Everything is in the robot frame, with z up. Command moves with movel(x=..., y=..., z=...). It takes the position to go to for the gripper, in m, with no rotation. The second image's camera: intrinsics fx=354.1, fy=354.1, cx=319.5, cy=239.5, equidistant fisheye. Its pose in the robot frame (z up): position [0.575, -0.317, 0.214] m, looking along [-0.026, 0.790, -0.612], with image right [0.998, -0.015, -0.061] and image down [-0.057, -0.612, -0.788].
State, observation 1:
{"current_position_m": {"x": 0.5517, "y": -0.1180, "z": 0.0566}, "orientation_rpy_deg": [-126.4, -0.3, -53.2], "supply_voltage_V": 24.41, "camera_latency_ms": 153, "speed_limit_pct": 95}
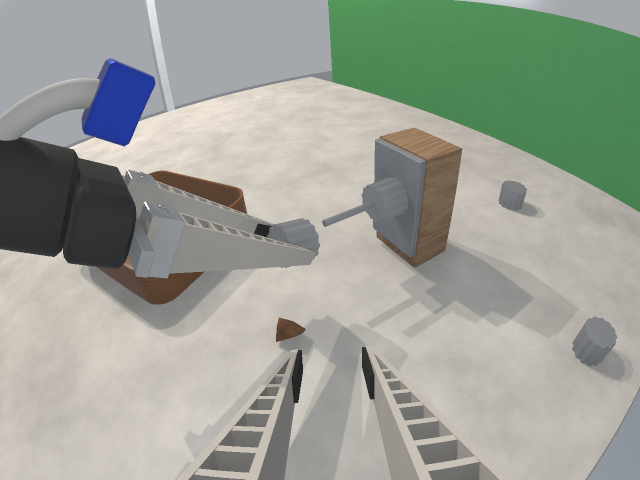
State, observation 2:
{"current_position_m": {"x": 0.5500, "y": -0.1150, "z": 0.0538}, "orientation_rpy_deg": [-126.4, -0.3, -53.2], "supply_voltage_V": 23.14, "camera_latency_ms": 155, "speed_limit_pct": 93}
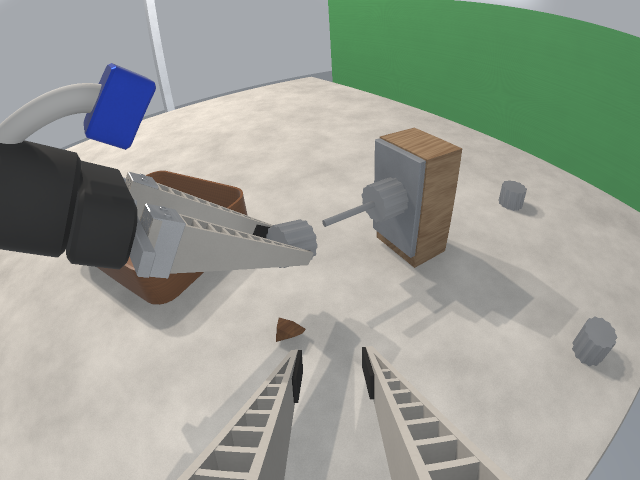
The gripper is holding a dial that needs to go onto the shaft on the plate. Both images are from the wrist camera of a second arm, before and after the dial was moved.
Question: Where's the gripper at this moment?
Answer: {"x": 0.5500, "y": -0.1150, "z": 0.0538}
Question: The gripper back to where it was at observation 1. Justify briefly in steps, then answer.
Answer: Now at {"x": 0.5500, "y": -0.1150, "z": 0.0538}
Move by {"x": 0.0017, "y": -0.0030, "z": 0.0028}
x: 0.5500 + 0.0017 = 0.5517
y: -0.1150 - 0.0030 = -0.1180
z: 0.0538 + 0.0028 = 0.0566
=> movel(x=0.5517, y=-0.1180, z=0.0566)
